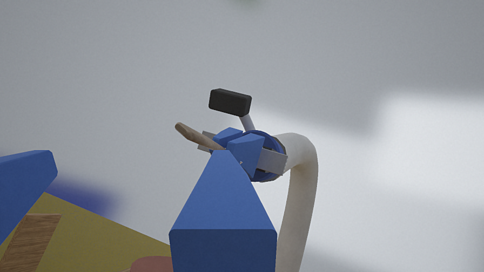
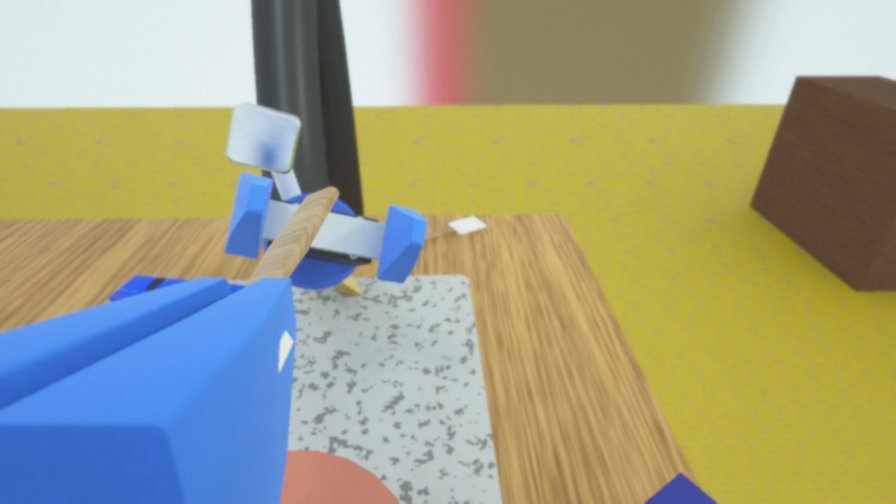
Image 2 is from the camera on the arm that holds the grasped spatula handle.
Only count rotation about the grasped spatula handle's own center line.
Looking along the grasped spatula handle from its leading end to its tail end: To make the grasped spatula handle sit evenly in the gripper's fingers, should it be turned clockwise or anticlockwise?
anticlockwise

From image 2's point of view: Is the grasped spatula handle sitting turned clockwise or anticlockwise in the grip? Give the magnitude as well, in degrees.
anticlockwise, 22°

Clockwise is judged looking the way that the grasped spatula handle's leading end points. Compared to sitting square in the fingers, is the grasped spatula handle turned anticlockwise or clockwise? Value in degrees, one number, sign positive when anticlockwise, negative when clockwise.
22

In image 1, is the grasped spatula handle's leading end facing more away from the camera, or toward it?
toward
